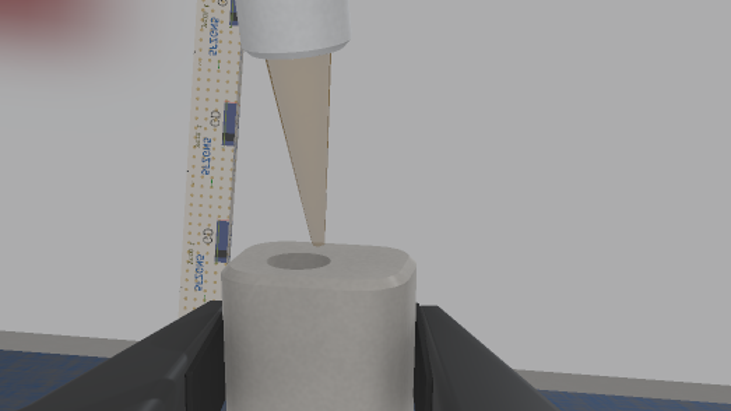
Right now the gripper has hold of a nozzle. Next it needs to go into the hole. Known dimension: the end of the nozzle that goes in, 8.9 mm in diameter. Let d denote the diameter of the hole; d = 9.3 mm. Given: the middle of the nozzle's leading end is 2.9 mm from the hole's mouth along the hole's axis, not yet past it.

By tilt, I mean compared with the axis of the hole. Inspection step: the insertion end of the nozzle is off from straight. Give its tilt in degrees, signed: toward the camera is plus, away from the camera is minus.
-7°
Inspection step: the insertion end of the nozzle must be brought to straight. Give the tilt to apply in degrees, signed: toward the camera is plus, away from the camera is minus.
7°
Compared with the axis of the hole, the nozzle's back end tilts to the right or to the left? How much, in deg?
left, 5°
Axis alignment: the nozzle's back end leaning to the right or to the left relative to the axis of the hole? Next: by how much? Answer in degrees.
left, 5°
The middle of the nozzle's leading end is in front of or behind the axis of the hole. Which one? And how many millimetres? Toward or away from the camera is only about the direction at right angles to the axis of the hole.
in front, 2 mm
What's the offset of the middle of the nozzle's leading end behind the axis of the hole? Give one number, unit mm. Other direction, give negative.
-2
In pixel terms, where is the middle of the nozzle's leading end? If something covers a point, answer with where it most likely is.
[318, 244]
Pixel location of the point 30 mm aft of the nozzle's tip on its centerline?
[295, 26]
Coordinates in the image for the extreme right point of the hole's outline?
[330, 260]
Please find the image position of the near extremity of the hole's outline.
[298, 269]
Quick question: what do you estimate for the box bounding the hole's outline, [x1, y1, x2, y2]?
[266, 252, 330, 269]
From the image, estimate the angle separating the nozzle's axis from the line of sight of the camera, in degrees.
69°
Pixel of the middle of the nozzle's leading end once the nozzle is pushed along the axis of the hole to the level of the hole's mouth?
[318, 263]
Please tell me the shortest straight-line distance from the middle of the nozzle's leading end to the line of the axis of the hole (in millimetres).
3 mm
